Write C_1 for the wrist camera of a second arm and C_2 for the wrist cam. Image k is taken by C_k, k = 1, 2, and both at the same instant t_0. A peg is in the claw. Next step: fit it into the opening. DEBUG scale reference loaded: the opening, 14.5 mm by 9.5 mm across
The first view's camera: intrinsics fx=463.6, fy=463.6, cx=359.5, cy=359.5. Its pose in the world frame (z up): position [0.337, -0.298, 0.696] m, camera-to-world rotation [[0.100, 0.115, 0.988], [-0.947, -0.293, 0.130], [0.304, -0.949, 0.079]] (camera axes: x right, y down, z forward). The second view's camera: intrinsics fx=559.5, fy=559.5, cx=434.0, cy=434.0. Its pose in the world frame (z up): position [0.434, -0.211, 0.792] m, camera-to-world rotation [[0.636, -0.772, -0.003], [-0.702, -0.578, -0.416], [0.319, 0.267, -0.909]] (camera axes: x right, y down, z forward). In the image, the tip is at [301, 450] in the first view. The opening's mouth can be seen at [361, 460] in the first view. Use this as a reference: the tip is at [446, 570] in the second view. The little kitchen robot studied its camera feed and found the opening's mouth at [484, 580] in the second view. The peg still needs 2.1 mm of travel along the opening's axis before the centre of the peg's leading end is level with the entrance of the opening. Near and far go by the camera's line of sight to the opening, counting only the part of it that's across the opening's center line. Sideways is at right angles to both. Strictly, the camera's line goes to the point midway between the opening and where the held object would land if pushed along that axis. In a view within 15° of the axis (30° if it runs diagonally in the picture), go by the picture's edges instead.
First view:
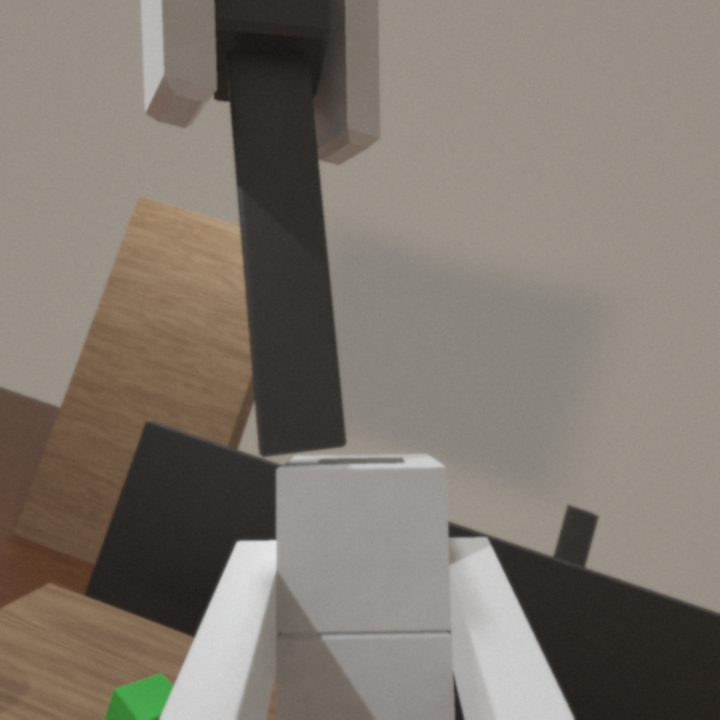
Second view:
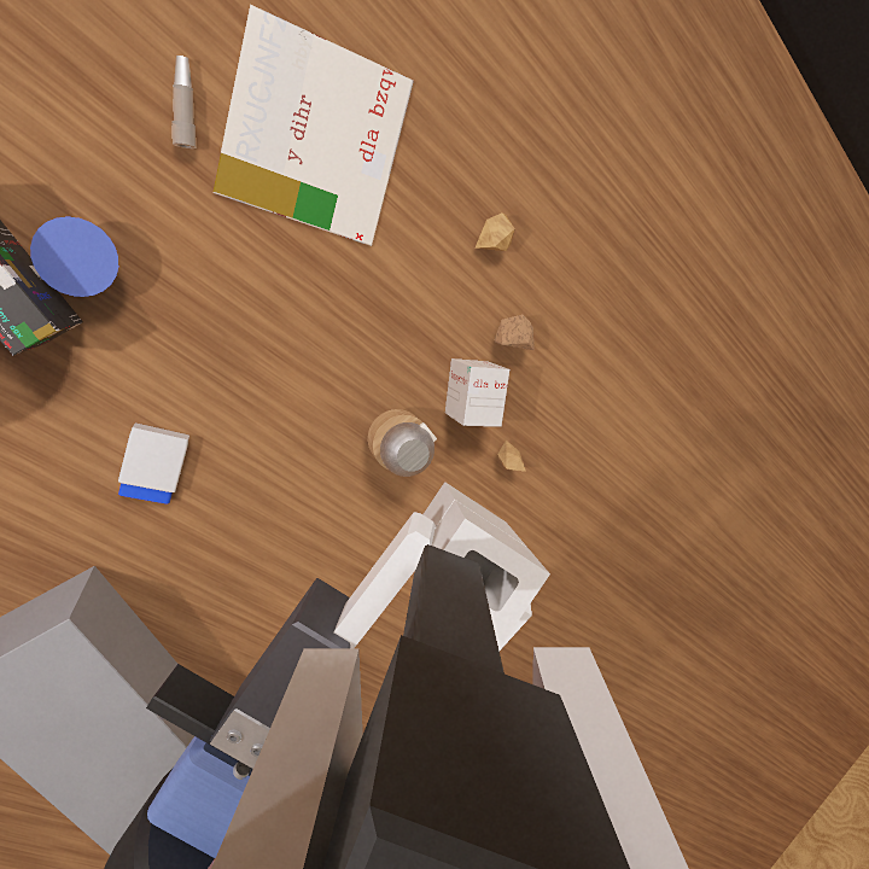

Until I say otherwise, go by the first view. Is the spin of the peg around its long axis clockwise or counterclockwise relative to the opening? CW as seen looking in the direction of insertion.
Counterclockwise

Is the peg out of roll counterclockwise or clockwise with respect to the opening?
Counterclockwise

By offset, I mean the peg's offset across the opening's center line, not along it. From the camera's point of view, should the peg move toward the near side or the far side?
Toward the far side.

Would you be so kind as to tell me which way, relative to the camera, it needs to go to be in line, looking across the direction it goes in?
Away from the camera

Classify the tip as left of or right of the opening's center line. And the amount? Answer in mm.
Left, 10 mm

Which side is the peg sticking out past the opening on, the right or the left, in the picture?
left

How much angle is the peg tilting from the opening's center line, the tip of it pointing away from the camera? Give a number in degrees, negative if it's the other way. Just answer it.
+1.2

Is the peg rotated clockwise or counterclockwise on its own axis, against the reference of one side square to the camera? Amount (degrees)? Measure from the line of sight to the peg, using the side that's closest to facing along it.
Counterclockwise, 5.6 degrees

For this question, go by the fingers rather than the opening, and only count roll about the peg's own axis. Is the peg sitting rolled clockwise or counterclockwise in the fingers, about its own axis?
Clockwise

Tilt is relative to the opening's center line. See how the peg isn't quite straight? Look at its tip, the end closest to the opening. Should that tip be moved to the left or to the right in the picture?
Left

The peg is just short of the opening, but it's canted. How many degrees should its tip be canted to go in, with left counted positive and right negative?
+5.0°
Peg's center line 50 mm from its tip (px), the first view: [274, 151]
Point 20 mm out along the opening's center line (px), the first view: [359, 340]
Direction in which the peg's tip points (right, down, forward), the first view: [0.10, 0.99, -0.08]
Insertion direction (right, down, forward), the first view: [0.02, 0.99, -0.10]
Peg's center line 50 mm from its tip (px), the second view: [449, 676]
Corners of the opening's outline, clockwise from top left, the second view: [470, 547], [521, 580], [498, 613], [447, 581]
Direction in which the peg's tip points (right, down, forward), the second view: [0.02, -0.05, 1.00]
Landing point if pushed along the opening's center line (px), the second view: [445, 567]
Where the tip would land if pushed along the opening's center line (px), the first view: [302, 463]
